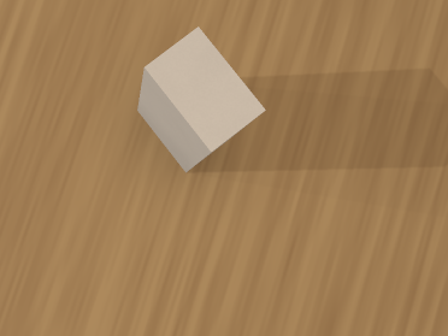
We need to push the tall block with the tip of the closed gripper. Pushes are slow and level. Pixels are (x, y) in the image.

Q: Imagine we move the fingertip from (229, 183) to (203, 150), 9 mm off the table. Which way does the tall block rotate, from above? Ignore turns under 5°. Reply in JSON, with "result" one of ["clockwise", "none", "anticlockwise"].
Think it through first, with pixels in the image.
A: In the image, it goes mostly up.
The center of mass is at (191, 110). Projected to the push's height, it's at (182, 123).
The push's line passes through the center of mass.
Pushing up, through the center of mass, slides it with almost no turn.
Answer: {"result": "none"}
